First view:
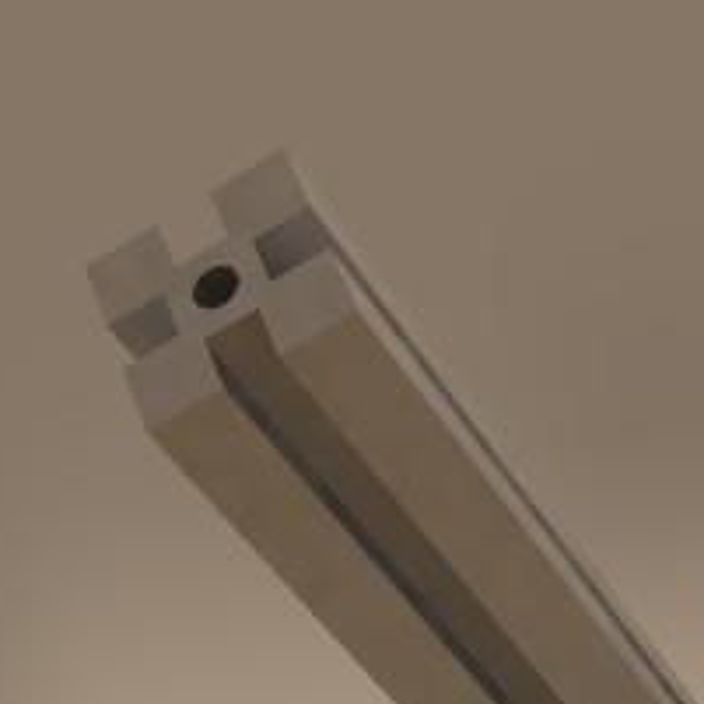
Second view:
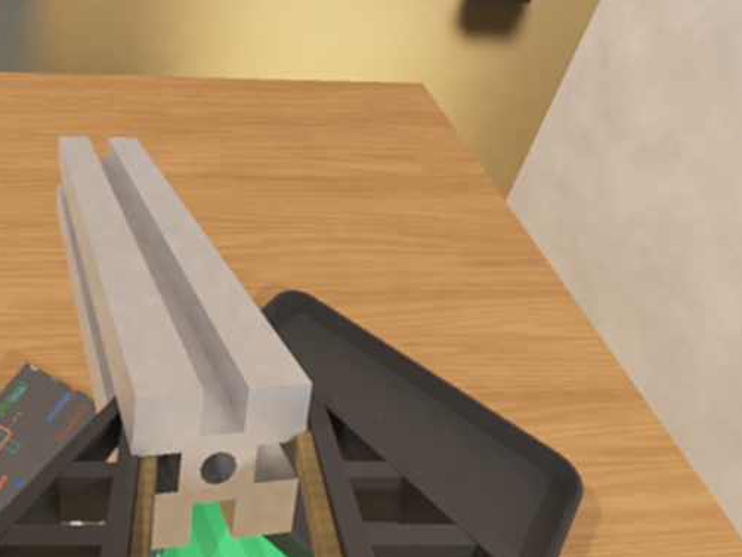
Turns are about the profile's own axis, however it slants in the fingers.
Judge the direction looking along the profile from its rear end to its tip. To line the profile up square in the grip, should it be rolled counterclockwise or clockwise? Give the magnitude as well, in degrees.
5 degrees counterclockwise
